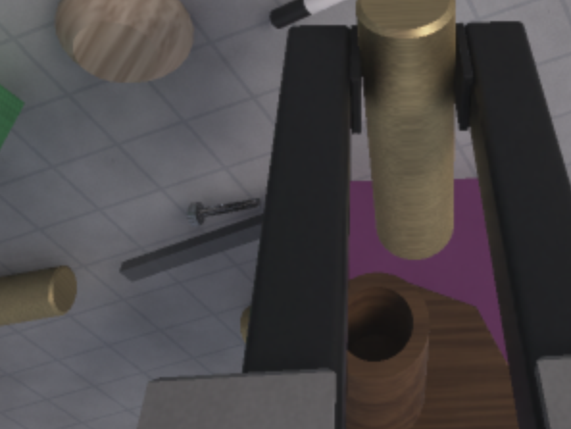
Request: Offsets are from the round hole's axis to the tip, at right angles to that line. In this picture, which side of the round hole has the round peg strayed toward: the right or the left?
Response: It has strayed toward the right.
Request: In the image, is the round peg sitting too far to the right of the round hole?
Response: Yes
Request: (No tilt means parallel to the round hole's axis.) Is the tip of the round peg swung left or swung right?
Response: It's swung right.
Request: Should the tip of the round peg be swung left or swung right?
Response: It should be swung left.
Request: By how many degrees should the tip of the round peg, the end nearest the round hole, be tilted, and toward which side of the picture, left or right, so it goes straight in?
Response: 3° to the left
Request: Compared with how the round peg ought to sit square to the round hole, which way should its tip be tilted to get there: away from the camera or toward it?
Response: Toward it
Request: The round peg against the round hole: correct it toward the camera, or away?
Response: toward the camera
